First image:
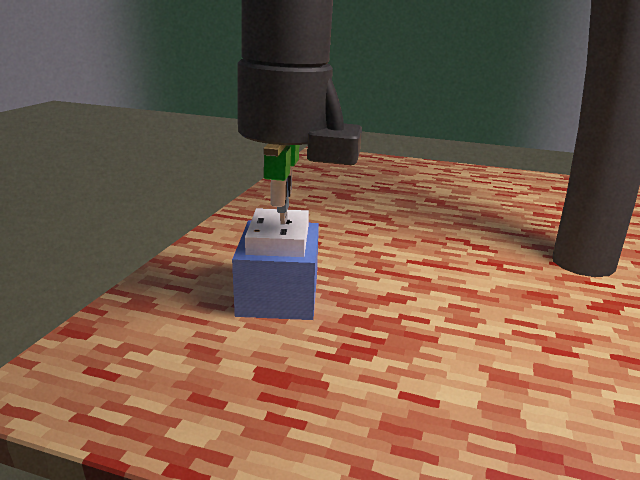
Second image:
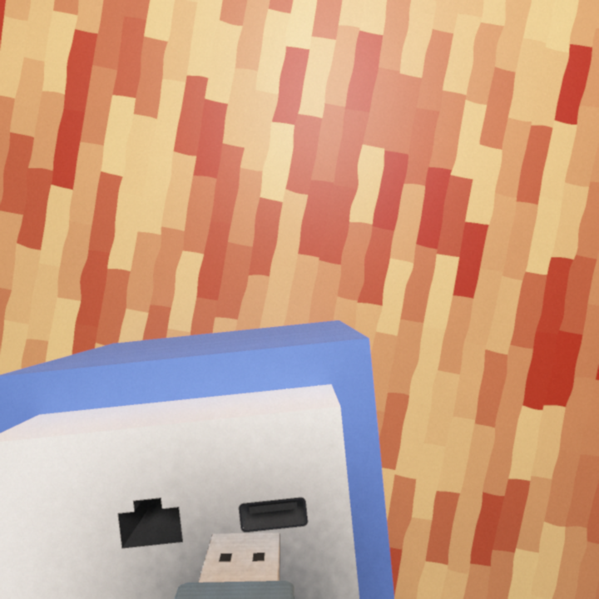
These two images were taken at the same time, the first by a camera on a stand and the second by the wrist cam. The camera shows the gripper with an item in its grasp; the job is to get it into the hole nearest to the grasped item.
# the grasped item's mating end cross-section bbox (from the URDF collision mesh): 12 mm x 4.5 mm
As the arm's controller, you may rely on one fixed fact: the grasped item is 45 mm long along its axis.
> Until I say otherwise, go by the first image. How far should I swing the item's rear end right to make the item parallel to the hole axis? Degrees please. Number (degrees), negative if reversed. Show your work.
Tip at (284, 221)
10 mm back along its center line: (283, 211)
If it were straight, that would be at (284, 211)
The difference has a component of 0.7 px left
At about 1.1 px/mm, that's 0.7 / 1.1 = 0.6 mm
Its rear end leans asin(0.6 / 10) = 3° that way, so its tip points right
=> 3

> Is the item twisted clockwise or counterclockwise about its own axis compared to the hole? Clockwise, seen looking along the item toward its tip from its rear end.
Clockwise

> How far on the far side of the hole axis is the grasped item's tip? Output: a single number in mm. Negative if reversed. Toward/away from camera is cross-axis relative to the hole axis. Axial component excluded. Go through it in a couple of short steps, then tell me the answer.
The first image: tip at (284, 221), hole at (283, 231)
The second image: tip at (246, 544), hole at (273, 514)
Let g be the gap along the axis, d the offset away from the first image's camera, and s the offset to the right in the first image
s ≈ 0.5 mm
In the first image it looks 9.2 mm out along the axis: 0.92 g + 0.4 d = 9.2
In the second image it looks -4.3 mm across the axis (right is positive): -0.96 d - 0.28 s = -4.3
Solving: g = 8.1 mm, d = 4.3 mm
=> 4.3

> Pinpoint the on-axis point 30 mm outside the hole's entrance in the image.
(283, 201)

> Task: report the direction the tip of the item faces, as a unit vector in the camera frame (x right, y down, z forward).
[0.03, 0.90, 0.44]

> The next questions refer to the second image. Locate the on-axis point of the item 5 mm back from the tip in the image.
(242, 566)

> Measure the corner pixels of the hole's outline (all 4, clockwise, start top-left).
(240, 505), (303, 499), (305, 523), (243, 530)

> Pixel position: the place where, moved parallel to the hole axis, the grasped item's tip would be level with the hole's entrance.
(251, 516)

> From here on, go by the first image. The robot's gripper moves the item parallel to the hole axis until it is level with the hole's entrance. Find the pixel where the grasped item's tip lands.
(284, 230)

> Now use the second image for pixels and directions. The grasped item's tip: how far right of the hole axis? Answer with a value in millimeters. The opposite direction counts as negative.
-4.2

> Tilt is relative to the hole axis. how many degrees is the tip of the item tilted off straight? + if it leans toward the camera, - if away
+3°

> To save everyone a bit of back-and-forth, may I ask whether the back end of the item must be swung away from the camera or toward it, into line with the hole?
Toward
